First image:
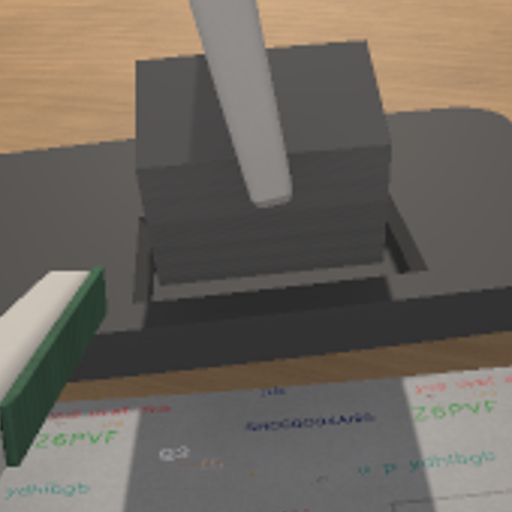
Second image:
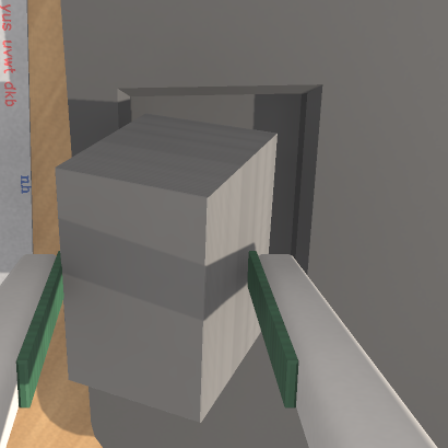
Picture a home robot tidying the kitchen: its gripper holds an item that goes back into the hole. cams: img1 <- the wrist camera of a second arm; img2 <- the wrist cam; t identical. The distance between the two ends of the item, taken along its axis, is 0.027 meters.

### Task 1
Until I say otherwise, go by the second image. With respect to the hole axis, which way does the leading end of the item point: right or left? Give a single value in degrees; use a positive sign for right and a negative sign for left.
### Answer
26.1

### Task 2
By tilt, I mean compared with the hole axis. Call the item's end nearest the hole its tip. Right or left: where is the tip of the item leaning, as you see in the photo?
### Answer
right

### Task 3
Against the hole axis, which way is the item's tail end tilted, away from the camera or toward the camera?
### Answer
toward

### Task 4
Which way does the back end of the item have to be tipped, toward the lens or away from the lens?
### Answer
Away from the lens

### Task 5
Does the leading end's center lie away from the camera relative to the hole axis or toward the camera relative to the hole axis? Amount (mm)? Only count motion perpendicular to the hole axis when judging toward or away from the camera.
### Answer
toward, 1.3 mm

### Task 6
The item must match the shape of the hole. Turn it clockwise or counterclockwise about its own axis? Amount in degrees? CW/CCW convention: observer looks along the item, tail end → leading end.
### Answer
counterclockwise, 1.0°

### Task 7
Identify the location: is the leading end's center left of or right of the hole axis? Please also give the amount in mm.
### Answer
left, 2.1 mm

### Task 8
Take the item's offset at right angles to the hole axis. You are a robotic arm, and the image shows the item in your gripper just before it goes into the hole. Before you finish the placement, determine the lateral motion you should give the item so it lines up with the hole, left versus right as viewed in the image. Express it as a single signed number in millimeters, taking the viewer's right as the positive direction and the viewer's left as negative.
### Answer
+2.1 mm
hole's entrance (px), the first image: (272, 242)
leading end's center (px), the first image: (265, 220)
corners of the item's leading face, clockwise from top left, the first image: (156, 180), (361, 160), (383, 263), (159, 286)
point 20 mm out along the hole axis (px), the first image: (262, 130)
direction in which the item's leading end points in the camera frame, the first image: [-0.02, 0.62, 0.78]
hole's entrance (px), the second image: (217, 215)
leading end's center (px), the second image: (206, 223)
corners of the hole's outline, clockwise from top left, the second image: (129, 100), (309, 96), (293, 316), (137, 319)
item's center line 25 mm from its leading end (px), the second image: (137, 291)
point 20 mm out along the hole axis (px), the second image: (227, 271)
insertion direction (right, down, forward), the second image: [0.00, -0.44, 0.90]
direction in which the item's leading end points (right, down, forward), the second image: [0.44, -0.40, 0.80]
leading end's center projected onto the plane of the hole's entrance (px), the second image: (204, 210)
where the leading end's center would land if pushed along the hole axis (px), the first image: (267, 248)

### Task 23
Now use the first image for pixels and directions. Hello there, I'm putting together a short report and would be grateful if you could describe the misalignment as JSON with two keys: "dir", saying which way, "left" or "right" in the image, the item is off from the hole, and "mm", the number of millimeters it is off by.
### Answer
{"dir": "left", "mm": 0.9}

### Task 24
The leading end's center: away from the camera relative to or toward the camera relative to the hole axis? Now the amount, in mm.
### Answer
toward, 2.3 mm

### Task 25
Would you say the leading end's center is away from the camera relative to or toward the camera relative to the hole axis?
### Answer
toward

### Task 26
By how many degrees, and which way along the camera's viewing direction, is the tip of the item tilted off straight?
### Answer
26.5° away from the camera

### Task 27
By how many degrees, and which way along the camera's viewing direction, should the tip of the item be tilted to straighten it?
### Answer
26.5° toward the camera
